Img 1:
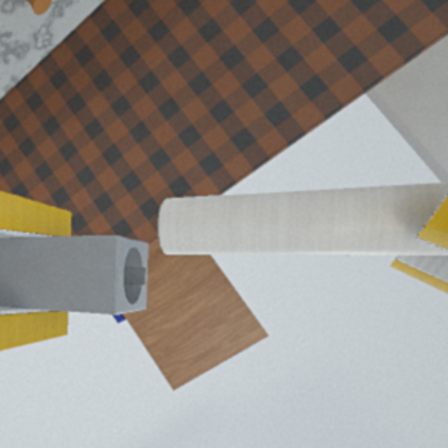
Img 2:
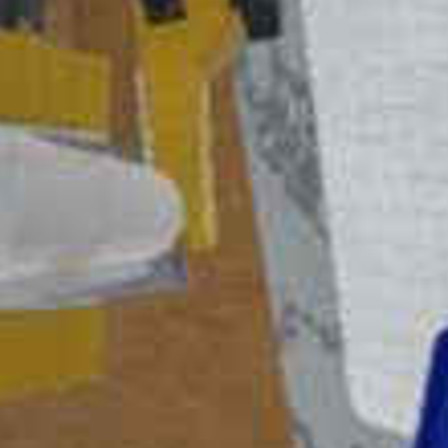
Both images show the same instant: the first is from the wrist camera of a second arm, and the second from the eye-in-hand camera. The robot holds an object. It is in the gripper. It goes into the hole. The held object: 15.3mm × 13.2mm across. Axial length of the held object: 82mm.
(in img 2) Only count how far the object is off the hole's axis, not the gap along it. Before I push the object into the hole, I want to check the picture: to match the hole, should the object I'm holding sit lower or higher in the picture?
lower
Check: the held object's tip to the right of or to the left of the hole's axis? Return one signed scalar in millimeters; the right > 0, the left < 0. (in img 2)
12
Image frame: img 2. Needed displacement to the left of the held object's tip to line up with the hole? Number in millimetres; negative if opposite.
12
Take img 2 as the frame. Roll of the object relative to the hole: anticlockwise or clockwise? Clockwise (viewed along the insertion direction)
clockwise
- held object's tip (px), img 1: (165, 226)
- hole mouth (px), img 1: (133, 275)
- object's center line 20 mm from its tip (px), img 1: (255, 224)
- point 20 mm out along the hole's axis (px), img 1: (217, 277)
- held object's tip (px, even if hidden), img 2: (138, 213)
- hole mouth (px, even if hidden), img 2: (71, 227)
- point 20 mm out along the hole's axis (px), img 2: (35, 226)
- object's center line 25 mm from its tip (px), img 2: (101, 211)
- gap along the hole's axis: 8 mm
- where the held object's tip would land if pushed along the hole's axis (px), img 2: (148, 214)
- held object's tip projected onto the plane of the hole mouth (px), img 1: (135, 227)
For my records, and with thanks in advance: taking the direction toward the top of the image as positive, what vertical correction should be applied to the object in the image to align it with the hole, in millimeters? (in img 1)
-12 mm
